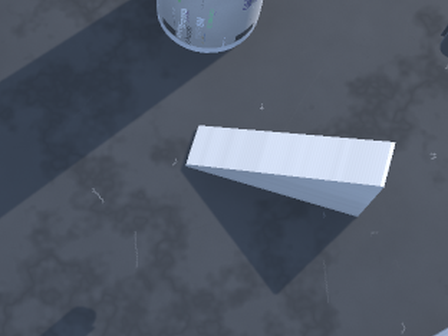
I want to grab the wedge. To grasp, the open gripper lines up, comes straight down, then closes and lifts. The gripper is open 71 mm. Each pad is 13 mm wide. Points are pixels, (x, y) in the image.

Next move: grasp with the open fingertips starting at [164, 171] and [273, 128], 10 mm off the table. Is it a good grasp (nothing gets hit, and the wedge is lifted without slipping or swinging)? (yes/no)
no
